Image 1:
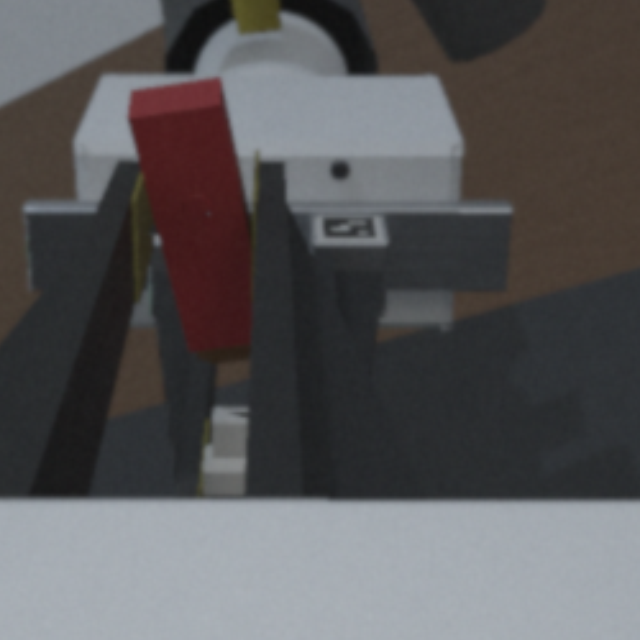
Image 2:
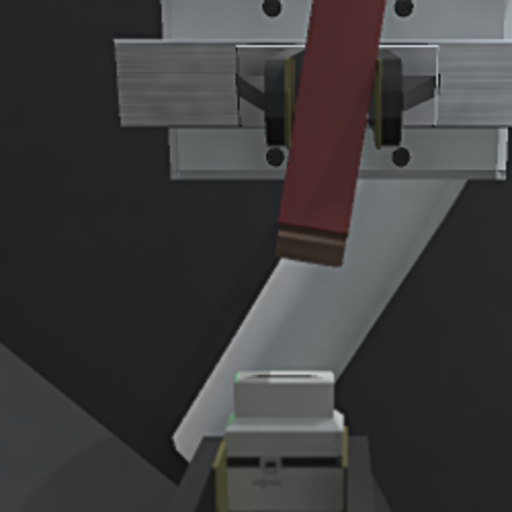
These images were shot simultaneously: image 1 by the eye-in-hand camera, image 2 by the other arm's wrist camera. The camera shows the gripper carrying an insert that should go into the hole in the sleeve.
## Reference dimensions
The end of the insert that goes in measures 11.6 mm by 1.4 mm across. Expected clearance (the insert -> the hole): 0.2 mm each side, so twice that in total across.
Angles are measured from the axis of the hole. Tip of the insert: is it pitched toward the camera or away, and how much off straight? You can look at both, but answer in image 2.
Toward, 16°
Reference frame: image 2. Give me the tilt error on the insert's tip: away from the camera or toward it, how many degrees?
Toward the camera, 16°
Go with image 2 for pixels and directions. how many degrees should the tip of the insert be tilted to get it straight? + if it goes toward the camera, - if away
-16°
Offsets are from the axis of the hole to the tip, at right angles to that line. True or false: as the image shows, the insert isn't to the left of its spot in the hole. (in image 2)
True
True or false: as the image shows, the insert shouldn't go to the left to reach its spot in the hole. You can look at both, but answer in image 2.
False
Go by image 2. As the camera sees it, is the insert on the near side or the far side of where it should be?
the far side
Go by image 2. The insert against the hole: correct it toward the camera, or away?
toward the camera
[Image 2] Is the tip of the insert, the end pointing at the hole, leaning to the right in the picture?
No
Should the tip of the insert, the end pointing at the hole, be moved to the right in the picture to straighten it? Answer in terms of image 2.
Yes
